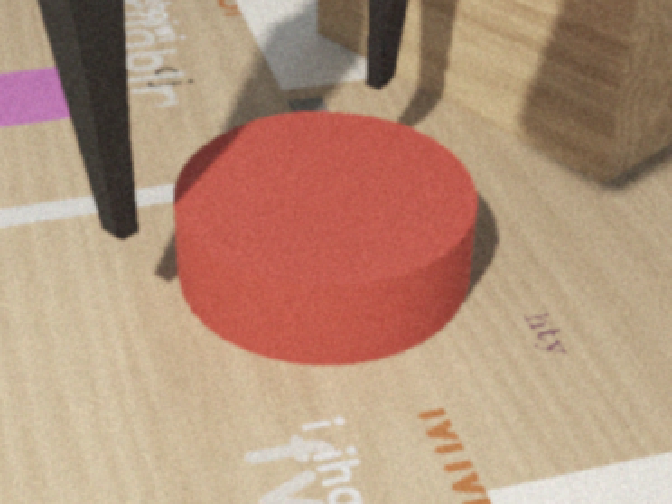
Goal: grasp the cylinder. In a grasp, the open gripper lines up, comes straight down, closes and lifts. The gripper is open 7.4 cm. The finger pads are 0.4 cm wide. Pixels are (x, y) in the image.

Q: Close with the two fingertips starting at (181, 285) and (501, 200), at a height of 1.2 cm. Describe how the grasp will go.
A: It's held firmly, and lifts cleanly.
